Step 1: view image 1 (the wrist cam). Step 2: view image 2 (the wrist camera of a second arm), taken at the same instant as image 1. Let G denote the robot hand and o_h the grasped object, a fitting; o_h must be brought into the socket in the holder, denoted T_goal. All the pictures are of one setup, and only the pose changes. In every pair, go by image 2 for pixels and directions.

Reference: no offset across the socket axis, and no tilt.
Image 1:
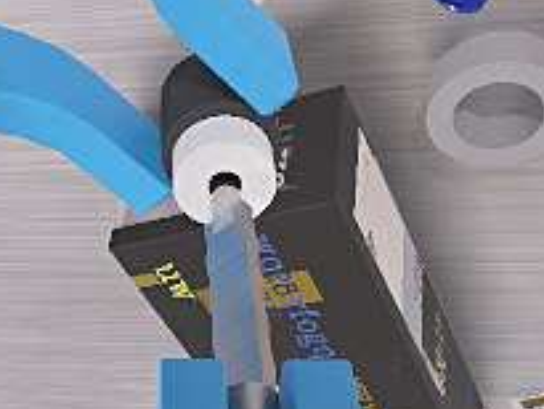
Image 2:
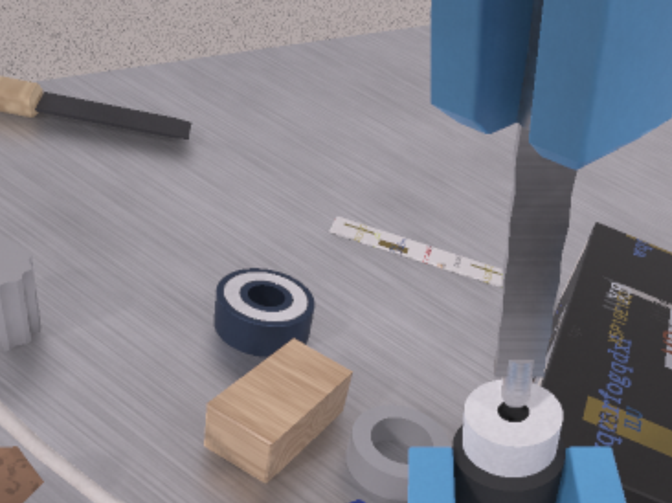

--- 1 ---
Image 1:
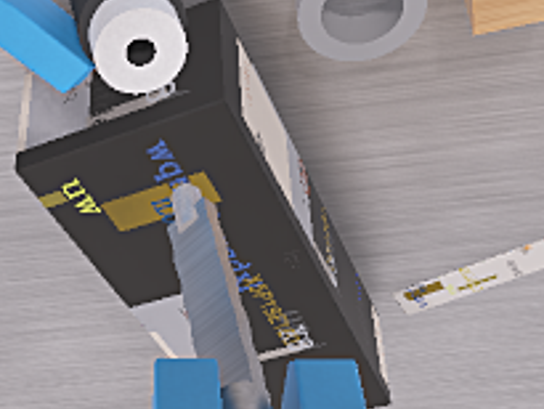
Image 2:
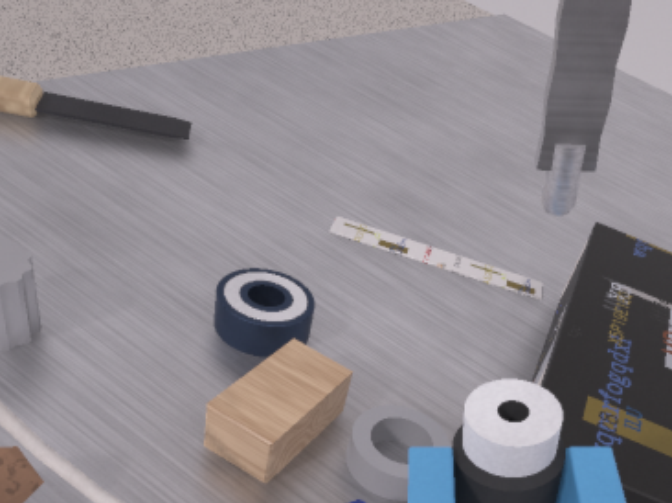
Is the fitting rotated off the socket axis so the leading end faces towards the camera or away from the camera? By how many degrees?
away, 1°
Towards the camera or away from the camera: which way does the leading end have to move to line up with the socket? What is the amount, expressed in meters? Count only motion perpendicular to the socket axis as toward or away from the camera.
towards, 0.005 m
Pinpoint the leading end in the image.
(556, 208)
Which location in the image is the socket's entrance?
(513, 411)

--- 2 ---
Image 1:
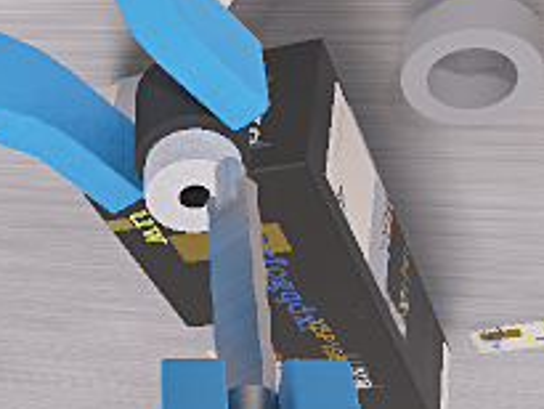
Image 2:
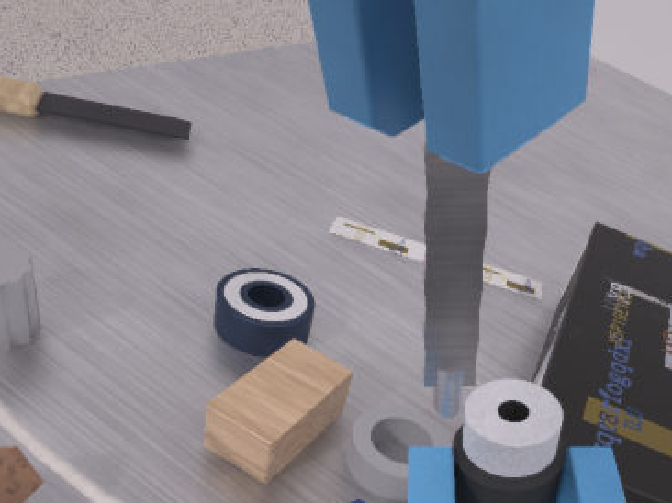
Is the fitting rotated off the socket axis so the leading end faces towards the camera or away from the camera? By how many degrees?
0°
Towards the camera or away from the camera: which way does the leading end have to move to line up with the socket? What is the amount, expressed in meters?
away, 0.006 m
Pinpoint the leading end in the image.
(448, 409)
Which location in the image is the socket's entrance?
(513, 411)

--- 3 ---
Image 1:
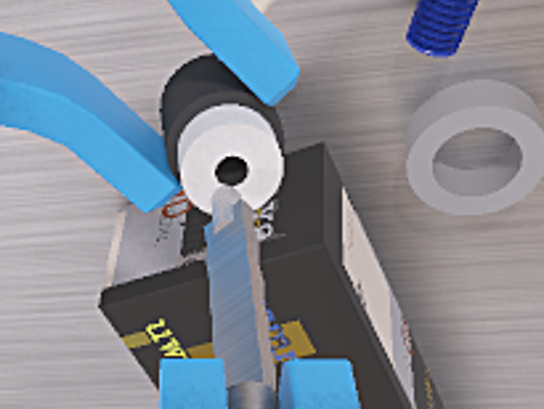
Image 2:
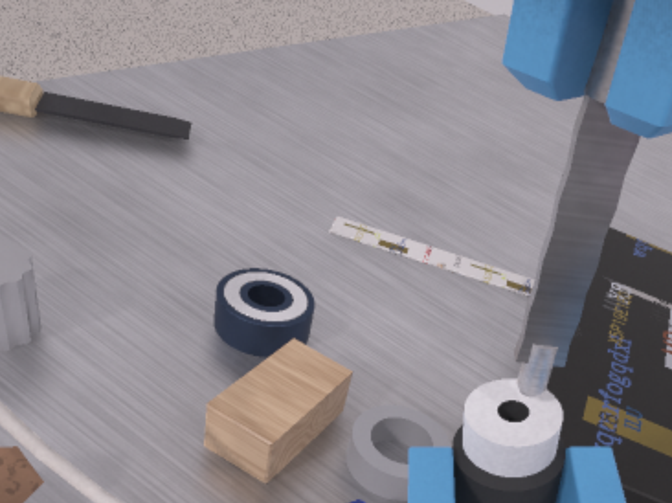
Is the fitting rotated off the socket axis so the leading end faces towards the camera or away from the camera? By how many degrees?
towards, 5°
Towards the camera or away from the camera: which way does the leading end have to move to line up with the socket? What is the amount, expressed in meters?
towards, 0.001 m
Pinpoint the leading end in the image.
(529, 390)
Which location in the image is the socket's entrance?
(513, 411)

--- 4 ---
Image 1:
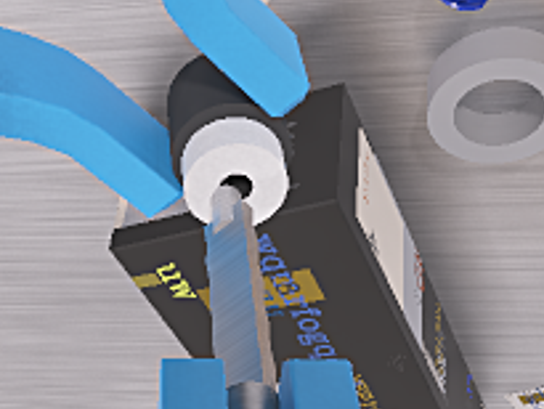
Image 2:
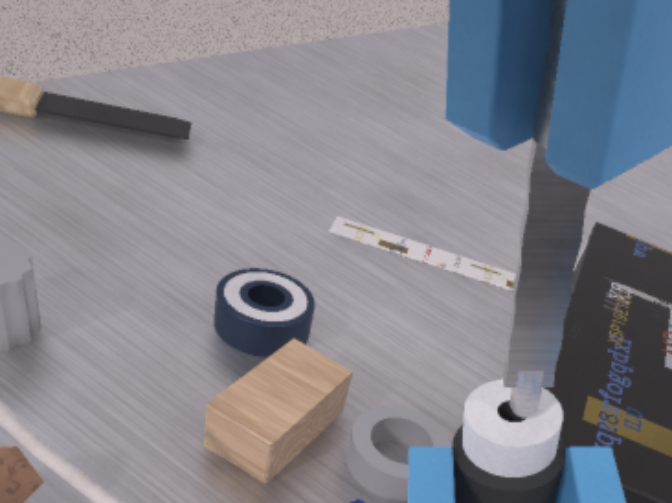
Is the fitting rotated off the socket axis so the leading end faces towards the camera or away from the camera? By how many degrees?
away, 1°
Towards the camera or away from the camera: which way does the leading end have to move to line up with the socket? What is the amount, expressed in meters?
0.000 m
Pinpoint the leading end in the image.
(523, 409)
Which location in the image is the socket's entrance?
(513, 411)
